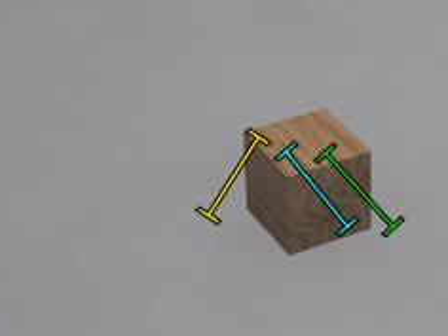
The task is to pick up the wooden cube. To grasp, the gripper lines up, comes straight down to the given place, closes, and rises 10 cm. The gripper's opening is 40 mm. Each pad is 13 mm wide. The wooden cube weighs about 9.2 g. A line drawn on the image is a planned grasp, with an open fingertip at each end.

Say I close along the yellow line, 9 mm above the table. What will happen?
It slips out as the fingers close.
